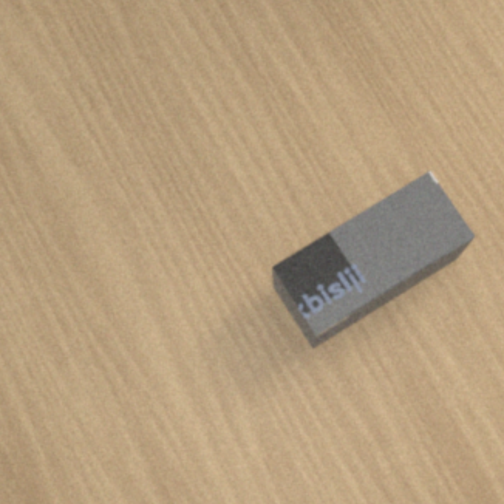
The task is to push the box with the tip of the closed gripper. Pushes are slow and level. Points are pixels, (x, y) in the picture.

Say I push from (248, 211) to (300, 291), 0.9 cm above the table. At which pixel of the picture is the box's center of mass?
(369, 263)

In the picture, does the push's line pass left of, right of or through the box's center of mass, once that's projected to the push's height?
Left of it

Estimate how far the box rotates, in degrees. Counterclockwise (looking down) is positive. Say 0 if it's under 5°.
26
